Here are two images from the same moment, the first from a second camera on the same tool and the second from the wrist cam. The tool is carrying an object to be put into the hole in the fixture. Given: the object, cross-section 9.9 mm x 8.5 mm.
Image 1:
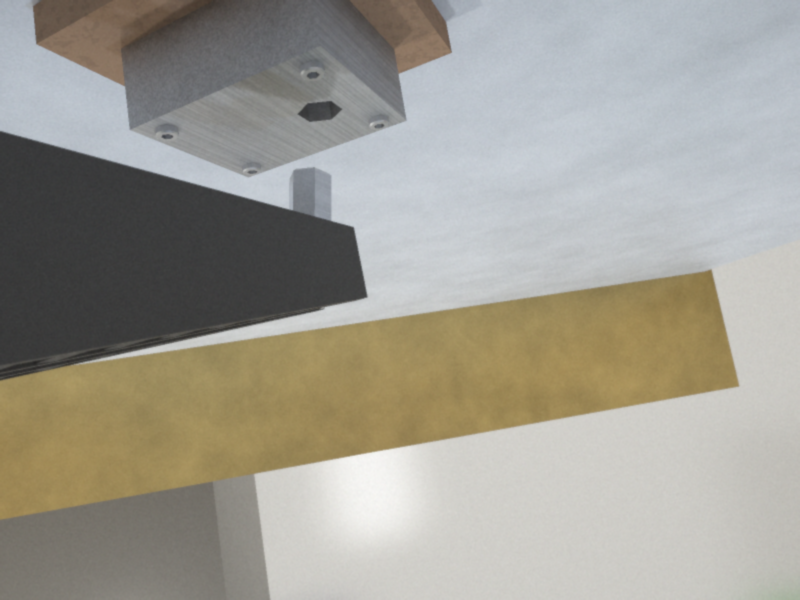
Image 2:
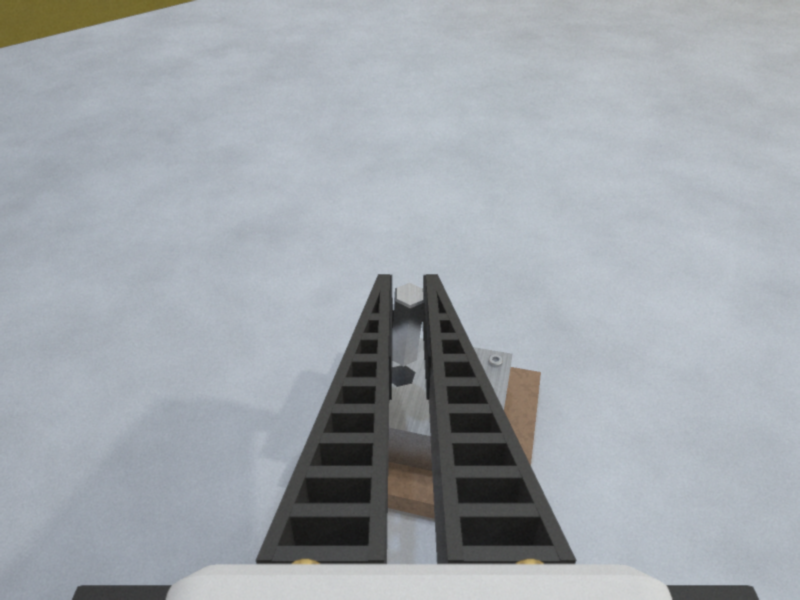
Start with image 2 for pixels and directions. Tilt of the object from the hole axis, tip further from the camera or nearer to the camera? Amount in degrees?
Further, 7.8 deg
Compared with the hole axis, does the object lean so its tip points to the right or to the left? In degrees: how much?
Left, 4.4 deg
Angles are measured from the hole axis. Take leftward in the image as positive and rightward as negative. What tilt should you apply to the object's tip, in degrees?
-4.4°
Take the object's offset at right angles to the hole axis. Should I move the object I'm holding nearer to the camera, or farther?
I should move it farther.
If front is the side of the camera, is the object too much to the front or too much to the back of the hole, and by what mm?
Too much to the front, 5.3 mm.
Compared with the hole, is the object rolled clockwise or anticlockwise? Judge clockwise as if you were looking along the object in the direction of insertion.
Anticlockwise
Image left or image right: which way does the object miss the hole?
Image right
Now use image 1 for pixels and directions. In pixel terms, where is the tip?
(310, 174)
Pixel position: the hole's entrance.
(320, 111)
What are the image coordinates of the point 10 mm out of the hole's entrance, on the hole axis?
(326, 151)
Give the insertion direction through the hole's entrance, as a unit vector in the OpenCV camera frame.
[-0.16, -0.98, 0.13]
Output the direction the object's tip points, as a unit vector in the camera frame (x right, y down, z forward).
[-0.02, -0.98, 0.19]
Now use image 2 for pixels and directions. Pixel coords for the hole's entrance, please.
(401, 375)
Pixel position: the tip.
(403, 354)
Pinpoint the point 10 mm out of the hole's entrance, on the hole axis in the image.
(400, 355)
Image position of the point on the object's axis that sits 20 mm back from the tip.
(407, 316)
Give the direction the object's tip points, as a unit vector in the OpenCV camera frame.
[-0.06, 0.64, 0.77]
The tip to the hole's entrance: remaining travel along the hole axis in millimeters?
16.3 mm
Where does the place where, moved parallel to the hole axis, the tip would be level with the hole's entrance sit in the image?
(403, 387)
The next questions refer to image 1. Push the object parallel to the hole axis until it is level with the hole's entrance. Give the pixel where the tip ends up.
(300, 107)
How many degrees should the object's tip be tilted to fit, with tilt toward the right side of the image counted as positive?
-8.5°
